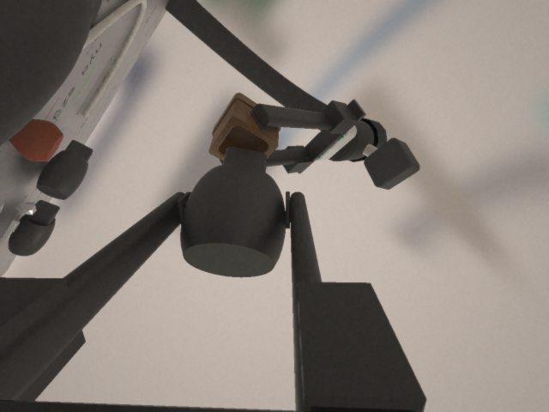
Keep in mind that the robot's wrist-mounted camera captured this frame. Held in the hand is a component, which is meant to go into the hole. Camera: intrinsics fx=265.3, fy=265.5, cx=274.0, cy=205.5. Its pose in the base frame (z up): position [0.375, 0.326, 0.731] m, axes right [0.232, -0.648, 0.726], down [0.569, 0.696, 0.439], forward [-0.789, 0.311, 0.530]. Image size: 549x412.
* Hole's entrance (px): (242, 148)
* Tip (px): (244, 164)
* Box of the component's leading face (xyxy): [224, 145, 267, 180]
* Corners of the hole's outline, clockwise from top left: (235, 124), (270, 145), (249, 169), (216, 151)
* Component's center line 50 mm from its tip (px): (235, 222)
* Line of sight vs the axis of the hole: 38 degrees
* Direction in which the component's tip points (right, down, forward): [0.03, -0.76, 0.65]
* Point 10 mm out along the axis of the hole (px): (241, 157)
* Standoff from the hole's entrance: 15 mm
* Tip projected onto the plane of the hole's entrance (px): (247, 150)
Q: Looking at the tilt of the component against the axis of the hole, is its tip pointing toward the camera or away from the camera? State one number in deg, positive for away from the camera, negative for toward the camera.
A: 0
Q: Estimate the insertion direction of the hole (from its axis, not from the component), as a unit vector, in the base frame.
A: [-0.94, -0.35, 0.03]
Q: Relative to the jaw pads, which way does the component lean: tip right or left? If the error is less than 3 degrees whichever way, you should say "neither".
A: neither
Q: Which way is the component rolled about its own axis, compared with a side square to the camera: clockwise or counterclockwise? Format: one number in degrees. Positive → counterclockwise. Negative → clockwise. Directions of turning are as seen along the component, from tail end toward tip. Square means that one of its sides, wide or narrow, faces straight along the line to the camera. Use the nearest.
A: -1
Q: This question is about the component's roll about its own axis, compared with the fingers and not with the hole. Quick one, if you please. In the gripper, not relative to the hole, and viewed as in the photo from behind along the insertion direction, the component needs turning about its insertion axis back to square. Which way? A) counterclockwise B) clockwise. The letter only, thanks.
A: A
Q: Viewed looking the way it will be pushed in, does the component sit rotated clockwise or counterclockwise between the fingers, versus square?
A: clockwise
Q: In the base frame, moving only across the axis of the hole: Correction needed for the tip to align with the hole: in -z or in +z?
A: -z
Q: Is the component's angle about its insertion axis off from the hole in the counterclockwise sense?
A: Yes.
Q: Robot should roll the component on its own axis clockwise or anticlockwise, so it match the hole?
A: clockwise
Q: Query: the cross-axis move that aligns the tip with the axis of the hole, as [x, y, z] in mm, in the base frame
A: [-0.3, 0.4, -3.4]
